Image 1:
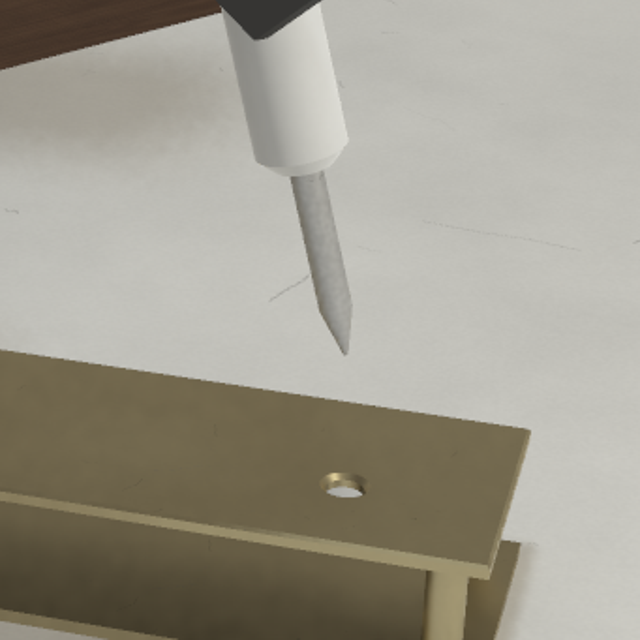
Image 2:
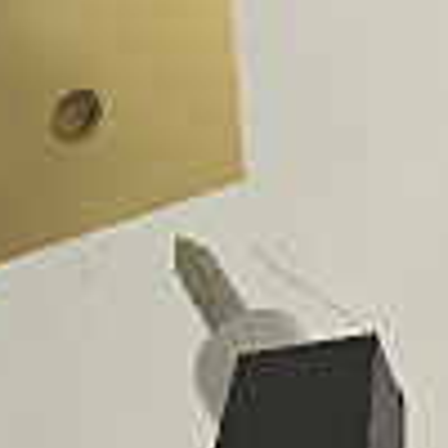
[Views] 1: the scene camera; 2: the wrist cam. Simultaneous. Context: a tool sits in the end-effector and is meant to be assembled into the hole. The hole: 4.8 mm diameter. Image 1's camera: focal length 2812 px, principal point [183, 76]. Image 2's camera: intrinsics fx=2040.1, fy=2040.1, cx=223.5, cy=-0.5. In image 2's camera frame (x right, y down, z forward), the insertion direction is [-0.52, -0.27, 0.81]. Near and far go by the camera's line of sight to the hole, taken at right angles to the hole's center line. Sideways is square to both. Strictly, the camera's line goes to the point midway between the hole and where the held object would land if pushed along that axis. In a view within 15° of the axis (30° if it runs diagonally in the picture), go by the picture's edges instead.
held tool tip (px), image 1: [345, 354]
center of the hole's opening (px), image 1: [345, 484]
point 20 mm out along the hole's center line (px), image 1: [355, 335]
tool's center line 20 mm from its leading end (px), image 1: [311, 195]
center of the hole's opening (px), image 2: [75, 116]
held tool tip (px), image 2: [178, 238]
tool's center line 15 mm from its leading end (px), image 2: [221, 309]
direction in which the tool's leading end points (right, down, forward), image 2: [-0.27, -0.32, 0.91]
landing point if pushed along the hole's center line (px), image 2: [81, 167]
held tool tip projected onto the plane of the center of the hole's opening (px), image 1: [335, 507]
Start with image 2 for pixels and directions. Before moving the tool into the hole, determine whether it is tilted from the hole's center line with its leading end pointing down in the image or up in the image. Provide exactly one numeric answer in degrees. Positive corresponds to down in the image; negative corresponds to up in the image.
-11
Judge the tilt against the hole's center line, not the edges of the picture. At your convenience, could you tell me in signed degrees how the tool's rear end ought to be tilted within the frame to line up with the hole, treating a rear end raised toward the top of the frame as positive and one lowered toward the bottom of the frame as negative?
+11°
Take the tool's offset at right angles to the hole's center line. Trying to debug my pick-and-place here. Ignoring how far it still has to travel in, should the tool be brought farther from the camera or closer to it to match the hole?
Closer
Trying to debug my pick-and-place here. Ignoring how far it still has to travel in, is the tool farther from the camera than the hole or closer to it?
Farther
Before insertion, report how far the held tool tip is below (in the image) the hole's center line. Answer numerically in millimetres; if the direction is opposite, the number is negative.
3.9
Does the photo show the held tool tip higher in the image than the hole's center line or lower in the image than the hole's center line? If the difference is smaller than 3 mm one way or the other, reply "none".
lower
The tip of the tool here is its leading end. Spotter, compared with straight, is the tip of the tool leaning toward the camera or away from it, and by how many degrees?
Away from the camera, 11°
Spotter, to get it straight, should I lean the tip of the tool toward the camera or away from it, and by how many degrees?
Toward the camera, 11°
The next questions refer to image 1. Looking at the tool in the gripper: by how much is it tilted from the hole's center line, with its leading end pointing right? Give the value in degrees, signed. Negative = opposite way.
15
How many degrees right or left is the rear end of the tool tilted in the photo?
15° left.
